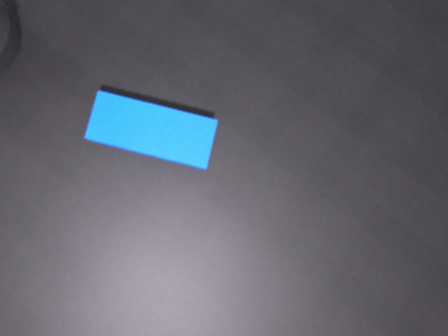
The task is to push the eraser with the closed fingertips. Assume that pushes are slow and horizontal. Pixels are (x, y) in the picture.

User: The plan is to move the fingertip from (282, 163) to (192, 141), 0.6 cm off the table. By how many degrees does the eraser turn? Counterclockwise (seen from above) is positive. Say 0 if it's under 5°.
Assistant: 0
